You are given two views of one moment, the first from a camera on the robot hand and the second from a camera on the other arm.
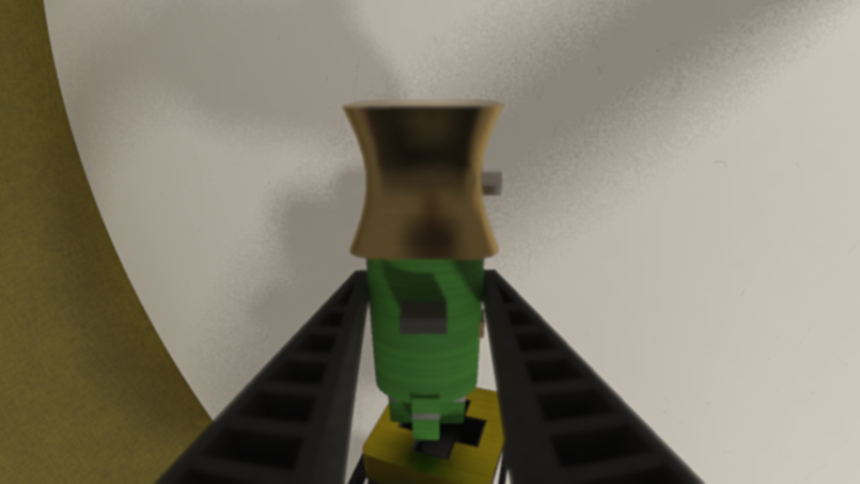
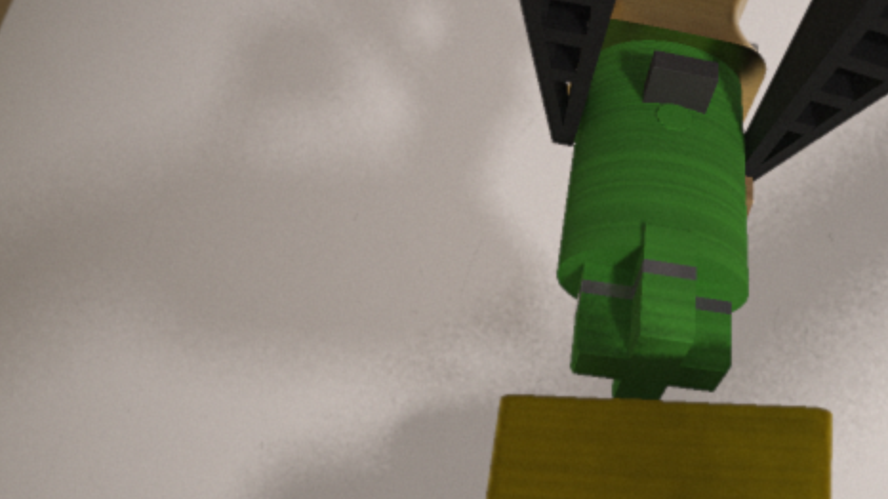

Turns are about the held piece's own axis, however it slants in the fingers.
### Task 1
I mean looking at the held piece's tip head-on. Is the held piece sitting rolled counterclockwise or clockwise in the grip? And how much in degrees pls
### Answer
Counterclockwise, 2 degrees
